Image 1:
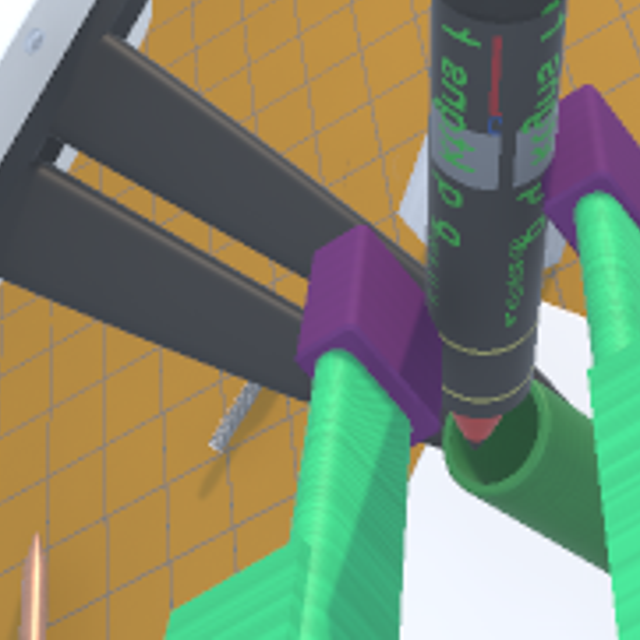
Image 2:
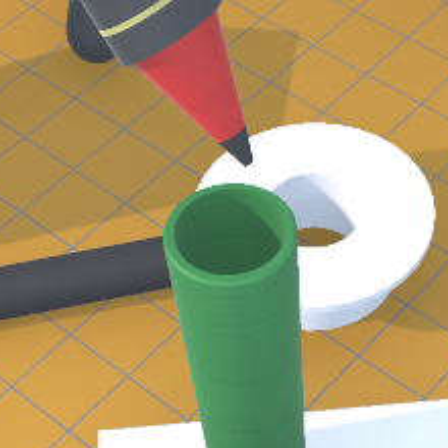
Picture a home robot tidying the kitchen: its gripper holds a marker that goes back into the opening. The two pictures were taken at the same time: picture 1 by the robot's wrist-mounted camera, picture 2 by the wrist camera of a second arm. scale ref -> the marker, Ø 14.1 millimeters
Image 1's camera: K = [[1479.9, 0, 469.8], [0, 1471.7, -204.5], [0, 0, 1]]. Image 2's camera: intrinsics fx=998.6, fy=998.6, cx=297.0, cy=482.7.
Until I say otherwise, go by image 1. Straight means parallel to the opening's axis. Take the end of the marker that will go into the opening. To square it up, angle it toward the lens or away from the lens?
Toward the lens

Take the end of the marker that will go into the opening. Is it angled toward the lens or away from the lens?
Away from the lens

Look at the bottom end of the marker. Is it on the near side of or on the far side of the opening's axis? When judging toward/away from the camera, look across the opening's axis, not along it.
near side

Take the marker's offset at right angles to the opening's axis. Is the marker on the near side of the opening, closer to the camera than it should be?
Yes
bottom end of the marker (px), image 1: (475, 444)
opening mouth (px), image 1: (493, 429)
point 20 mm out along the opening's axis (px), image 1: (416, 380)
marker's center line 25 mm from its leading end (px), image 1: (481, 336)
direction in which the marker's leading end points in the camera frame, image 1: [-0.03, 0.81, 0.59]
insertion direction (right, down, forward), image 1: [0.52, 0.59, 0.61]
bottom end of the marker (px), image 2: (248, 163)
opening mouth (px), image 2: (229, 230)
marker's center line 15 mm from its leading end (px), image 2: (184, 54)
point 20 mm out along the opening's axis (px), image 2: (214, 108)
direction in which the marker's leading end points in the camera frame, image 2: [0.48, 0.68, 0.56]
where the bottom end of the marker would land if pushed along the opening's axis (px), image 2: (252, 206)
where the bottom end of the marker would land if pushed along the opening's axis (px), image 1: (503, 462)

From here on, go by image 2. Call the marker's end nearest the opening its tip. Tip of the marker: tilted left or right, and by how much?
Right by 25°

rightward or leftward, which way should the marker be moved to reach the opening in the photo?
leftward

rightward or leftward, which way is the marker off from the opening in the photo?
rightward
